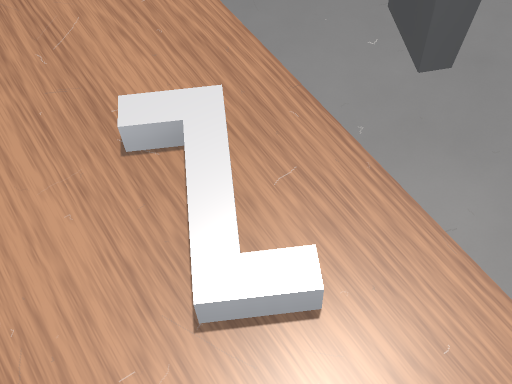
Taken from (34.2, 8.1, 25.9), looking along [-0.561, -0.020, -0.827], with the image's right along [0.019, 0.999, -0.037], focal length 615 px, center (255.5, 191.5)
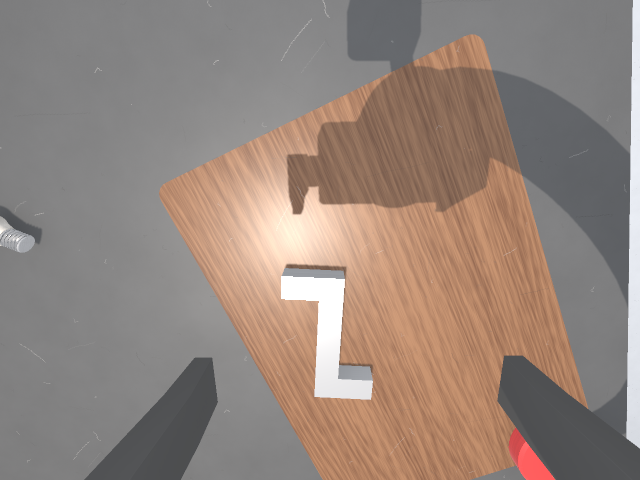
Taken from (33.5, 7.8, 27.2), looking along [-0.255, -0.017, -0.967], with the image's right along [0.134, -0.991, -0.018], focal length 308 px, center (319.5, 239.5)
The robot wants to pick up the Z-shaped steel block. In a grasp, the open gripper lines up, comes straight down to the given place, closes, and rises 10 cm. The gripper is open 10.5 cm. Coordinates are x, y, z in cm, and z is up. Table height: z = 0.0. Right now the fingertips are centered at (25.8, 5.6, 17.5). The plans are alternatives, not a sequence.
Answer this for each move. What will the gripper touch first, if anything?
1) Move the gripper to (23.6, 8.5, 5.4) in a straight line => Nothing
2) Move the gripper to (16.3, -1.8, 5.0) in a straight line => Nothing
